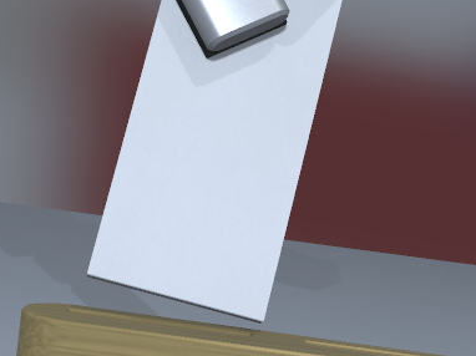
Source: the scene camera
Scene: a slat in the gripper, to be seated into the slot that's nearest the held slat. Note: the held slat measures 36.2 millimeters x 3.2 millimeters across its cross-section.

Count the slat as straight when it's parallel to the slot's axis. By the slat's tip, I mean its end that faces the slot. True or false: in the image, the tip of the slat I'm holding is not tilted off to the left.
False
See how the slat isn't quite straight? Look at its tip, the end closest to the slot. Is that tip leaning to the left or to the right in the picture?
Left
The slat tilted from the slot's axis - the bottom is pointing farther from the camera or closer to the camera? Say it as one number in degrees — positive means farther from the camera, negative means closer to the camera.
-18
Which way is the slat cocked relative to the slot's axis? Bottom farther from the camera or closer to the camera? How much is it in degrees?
closer, 18 degrees
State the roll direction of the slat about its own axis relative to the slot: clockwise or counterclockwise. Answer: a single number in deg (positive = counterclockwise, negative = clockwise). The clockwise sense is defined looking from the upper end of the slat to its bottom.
0
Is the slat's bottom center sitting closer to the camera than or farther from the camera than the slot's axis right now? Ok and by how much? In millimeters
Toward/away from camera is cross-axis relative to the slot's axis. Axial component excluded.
0.0 mm
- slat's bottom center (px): [176, 299]
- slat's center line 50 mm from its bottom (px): [235, 71]
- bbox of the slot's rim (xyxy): [68, 308, 251, 336]
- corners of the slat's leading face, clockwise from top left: [86, 274], [263, 321], [260, 323], [86, 276]
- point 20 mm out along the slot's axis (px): [175, 224]
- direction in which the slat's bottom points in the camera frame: [-0.22, 0.96, -0.14]
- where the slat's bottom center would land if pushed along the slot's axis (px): [172, 324]
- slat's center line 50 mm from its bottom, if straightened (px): [212, 46]
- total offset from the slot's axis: 2.2 mm
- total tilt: 19 degrees
